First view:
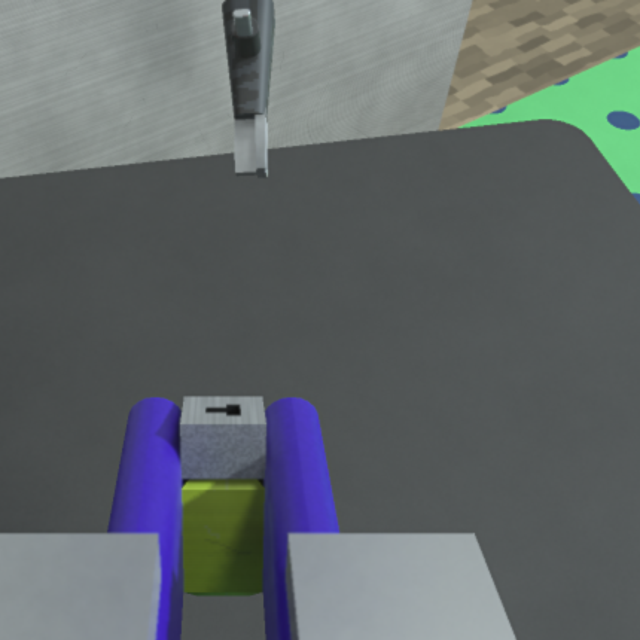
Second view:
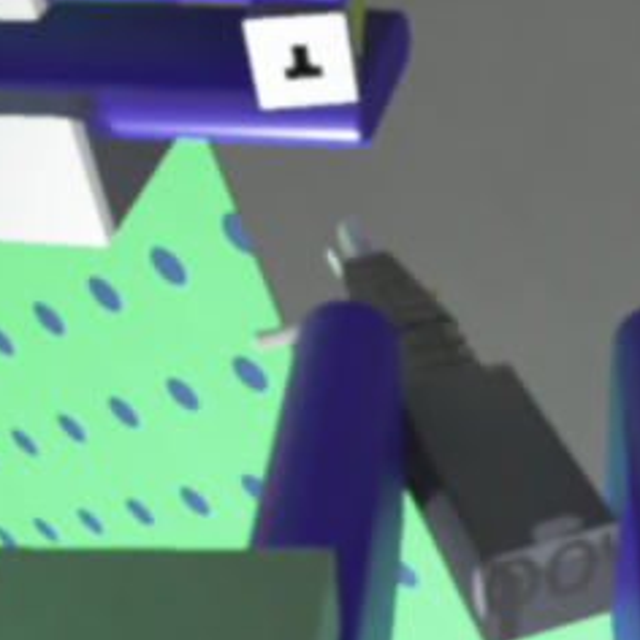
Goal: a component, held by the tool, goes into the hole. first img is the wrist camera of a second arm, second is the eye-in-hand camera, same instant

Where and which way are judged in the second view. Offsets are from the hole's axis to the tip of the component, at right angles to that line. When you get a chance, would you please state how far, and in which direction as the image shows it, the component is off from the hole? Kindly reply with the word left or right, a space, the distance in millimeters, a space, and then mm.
right 6.3 mm
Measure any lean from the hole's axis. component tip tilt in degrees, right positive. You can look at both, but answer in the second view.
-20
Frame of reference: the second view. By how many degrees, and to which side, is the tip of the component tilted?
20° to the left
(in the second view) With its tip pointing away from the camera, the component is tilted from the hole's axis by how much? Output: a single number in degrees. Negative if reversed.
6
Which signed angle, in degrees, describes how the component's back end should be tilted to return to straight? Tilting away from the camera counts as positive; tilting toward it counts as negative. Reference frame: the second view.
+6°
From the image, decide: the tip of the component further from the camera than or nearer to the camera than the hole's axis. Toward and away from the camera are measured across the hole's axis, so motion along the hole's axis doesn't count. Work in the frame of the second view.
Further
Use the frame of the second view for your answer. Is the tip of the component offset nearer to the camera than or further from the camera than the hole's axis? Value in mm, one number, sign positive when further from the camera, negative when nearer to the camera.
1.8
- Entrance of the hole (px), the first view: (223, 409)
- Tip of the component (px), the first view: (251, 173)
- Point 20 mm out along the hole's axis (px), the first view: (223, 247)
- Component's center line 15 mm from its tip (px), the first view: (249, 45)
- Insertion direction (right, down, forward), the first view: [0.00, 0.92, 0.38]
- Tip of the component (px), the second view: (346, 236)
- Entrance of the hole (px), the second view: (301, 61)
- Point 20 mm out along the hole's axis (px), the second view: (286, 165)
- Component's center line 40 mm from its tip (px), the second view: (511, 517)
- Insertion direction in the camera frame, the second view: [-0.03, -0.64, 0.77]
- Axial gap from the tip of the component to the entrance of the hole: 27.8 mm
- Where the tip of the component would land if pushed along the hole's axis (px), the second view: (358, 84)
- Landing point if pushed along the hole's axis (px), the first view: (248, 395)
